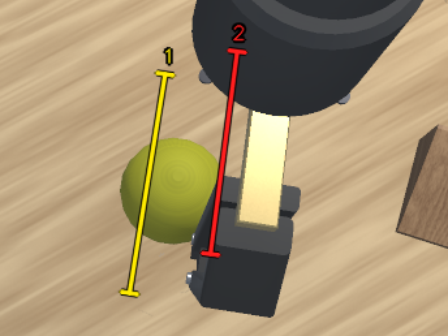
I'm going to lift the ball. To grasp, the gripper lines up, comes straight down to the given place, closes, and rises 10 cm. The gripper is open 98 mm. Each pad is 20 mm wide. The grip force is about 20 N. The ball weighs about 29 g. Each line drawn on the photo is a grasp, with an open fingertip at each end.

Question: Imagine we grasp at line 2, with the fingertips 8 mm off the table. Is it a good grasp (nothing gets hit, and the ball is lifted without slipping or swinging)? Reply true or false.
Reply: false
